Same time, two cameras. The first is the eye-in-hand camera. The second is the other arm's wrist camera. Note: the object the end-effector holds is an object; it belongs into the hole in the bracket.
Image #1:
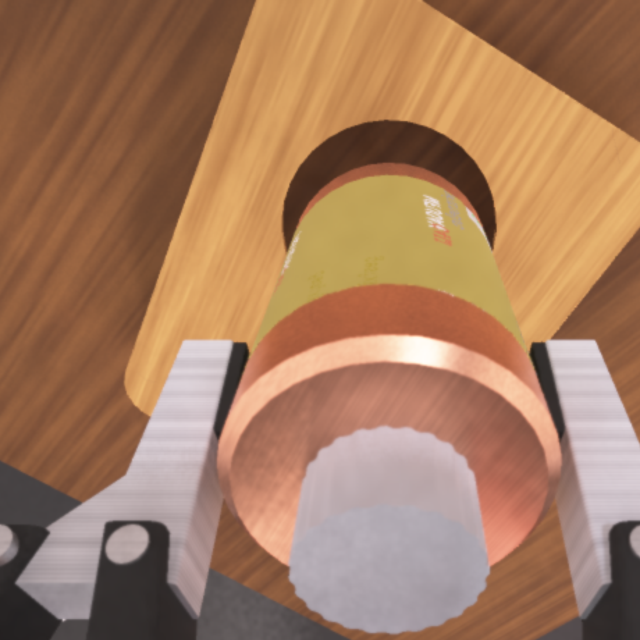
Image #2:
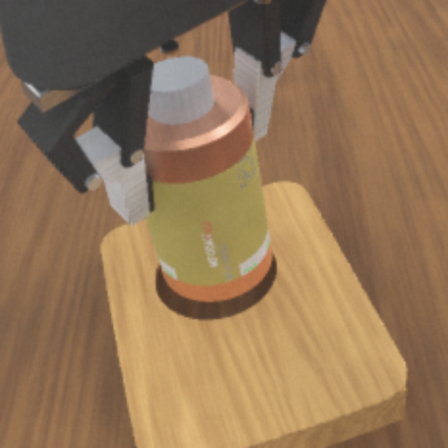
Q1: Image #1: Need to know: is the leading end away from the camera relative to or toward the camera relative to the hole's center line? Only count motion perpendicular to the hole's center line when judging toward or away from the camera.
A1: away

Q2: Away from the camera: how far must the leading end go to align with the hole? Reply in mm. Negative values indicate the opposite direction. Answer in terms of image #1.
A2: -3.0

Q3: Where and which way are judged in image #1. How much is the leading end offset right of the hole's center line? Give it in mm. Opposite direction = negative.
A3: 0.2
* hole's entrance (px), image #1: (389, 234)
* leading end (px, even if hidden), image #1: (389, 258)
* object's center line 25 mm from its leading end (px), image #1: (389, 310)
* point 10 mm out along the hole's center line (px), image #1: (389, 251)
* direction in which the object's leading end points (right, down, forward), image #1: [0.00, -0.56, 0.83]
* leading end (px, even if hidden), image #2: (217, 262)
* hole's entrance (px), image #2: (215, 271)
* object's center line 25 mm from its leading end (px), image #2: (206, 215)
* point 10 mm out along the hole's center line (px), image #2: (210, 254)
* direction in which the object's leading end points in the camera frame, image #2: [0.14, 0.82, 0.56]
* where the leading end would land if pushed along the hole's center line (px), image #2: (220, 274)
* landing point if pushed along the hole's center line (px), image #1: (389, 246)
